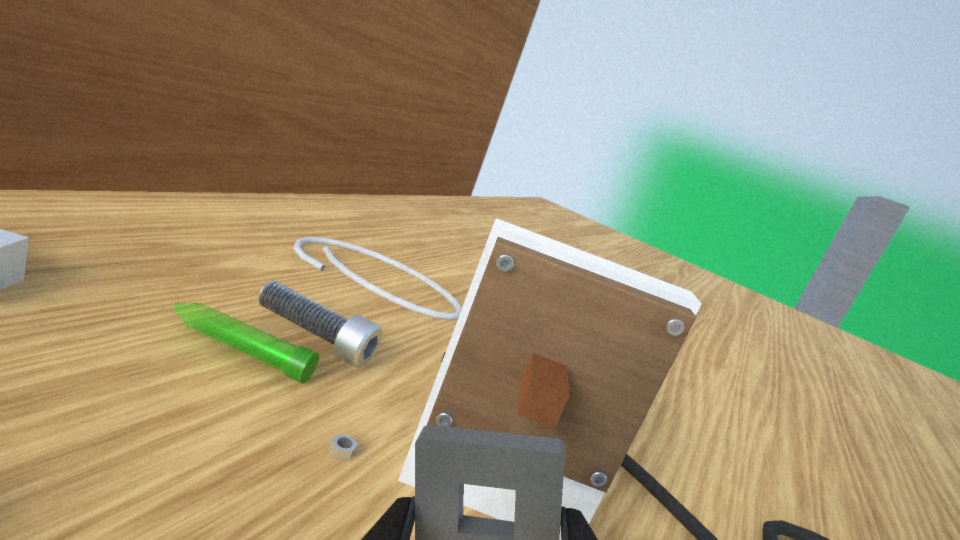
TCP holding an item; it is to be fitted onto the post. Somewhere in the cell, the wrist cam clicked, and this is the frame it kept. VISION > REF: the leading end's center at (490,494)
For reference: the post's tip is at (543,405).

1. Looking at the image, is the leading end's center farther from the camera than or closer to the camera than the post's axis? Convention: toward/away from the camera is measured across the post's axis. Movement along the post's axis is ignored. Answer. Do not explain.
farther
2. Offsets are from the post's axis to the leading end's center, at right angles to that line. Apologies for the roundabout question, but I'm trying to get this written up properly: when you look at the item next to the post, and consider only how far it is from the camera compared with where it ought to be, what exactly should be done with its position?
Move it closer to the camera
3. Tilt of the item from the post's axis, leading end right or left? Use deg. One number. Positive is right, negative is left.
+3
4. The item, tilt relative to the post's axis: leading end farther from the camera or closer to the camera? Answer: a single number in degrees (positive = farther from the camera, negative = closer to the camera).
+3
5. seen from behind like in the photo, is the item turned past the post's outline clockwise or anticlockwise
anticlockwise
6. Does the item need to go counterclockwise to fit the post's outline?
No
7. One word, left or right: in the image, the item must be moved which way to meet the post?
right
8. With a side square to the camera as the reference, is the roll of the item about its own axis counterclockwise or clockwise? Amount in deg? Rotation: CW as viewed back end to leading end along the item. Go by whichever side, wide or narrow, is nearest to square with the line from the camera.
counterclockwise, 10 deg
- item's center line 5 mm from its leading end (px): (487,507)
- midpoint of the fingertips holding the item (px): (488,509)
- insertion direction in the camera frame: [0.11, -0.27, 0.96]
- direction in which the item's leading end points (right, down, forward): [0.16, -0.22, 0.96]
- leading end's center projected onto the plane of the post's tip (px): (503,403)
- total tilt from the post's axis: 4 deg
